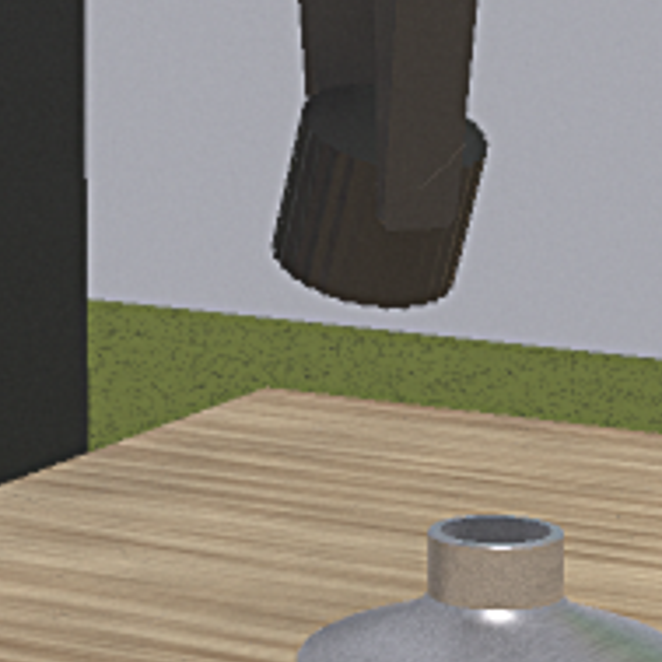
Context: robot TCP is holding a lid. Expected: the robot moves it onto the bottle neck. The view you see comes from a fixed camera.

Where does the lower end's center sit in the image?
(362, 262)

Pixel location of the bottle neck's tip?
(495, 530)

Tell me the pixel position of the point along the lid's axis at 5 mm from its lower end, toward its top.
(369, 233)

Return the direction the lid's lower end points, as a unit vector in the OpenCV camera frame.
[-0.12, 0.86, 0.50]

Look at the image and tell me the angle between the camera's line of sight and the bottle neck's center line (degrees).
76°

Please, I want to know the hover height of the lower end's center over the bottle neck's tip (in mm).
41.8 mm

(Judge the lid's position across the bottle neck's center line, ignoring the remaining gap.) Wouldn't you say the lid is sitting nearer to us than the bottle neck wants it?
Yes

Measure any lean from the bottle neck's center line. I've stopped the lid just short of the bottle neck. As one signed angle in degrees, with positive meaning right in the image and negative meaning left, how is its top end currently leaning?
12°

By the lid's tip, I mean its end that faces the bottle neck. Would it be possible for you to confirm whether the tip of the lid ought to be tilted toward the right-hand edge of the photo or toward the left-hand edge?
It ought to be tilted toward the right-hand edge.

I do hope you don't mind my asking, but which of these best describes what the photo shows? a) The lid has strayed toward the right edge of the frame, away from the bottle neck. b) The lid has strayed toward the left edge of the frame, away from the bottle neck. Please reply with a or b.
b

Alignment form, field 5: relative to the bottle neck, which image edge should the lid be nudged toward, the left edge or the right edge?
Right edge

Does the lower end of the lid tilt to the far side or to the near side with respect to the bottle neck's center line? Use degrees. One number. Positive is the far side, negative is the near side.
17

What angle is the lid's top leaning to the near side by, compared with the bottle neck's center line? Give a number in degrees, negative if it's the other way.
17
